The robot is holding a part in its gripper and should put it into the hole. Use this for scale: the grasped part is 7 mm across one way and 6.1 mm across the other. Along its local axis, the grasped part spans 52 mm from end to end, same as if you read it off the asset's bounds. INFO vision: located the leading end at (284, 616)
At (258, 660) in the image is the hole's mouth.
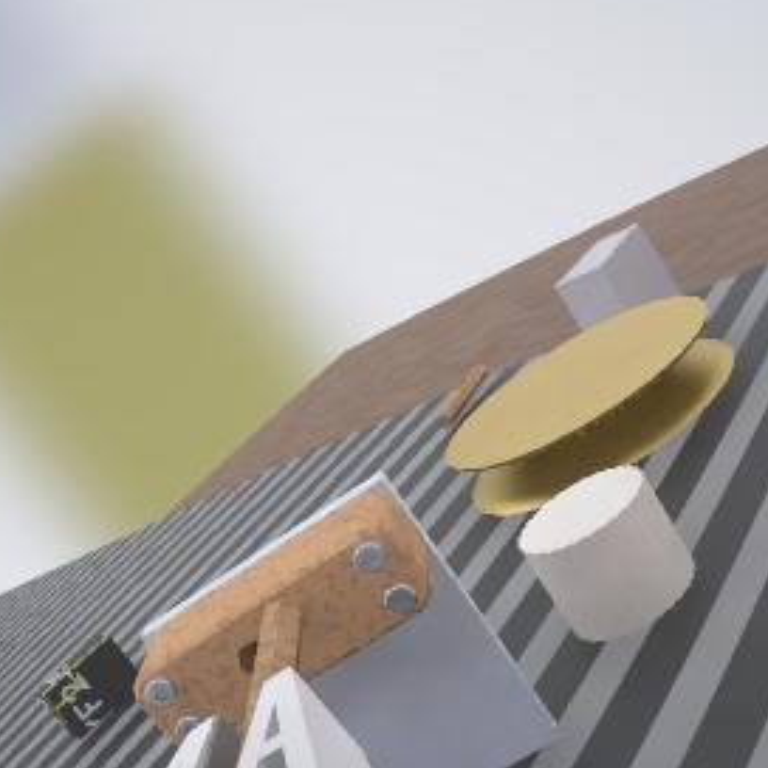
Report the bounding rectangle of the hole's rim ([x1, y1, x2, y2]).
[238, 641, 278, 678]
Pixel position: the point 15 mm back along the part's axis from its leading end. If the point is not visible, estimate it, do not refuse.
(278, 657)
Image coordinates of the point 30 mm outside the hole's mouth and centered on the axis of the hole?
(240, 748)
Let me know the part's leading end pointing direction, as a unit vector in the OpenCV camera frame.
[0.03, -0.41, 0.91]
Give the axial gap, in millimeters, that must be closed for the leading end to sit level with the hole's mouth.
0 mm
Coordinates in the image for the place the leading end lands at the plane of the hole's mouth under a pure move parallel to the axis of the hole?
(284, 616)
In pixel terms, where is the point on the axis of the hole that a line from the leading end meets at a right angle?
(258, 660)
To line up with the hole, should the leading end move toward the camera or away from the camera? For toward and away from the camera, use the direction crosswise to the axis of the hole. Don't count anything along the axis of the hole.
away
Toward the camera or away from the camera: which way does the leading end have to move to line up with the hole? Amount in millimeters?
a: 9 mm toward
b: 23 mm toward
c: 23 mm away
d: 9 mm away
d
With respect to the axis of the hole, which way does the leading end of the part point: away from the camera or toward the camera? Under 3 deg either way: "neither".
neither
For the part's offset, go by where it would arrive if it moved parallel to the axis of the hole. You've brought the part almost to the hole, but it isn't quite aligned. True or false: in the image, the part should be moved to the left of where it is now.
True
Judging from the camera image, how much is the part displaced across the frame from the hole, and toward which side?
3 mm toward the right
